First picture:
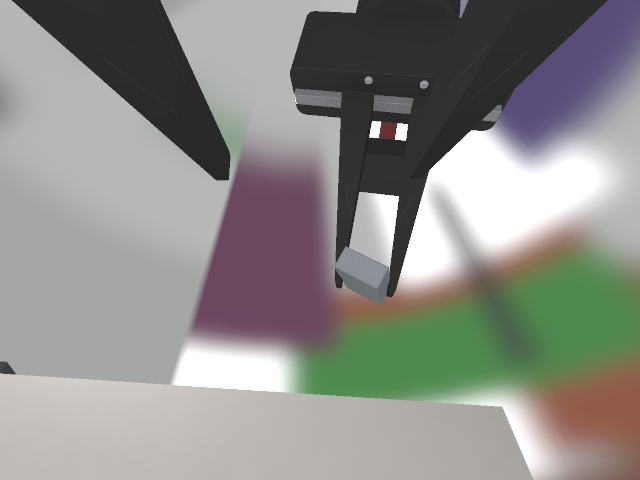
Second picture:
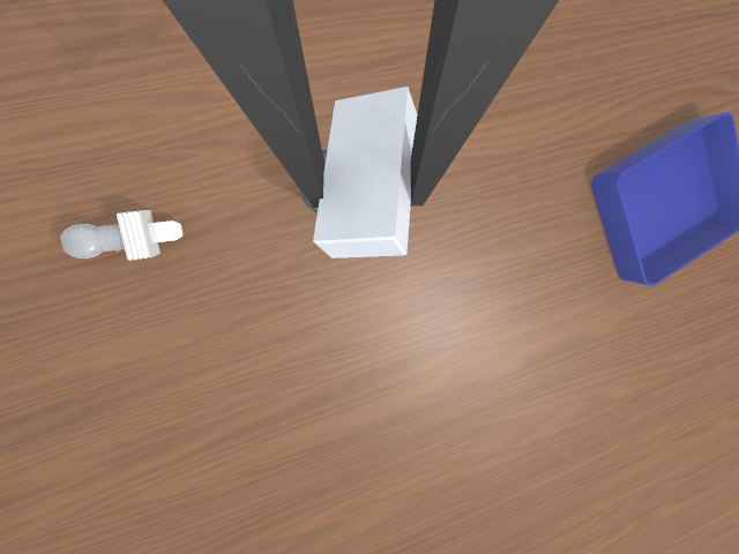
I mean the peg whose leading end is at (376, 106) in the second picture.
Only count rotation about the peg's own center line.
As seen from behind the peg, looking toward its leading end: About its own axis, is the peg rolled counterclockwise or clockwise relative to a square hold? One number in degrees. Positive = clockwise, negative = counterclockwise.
-19.4
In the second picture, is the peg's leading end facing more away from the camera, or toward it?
Away
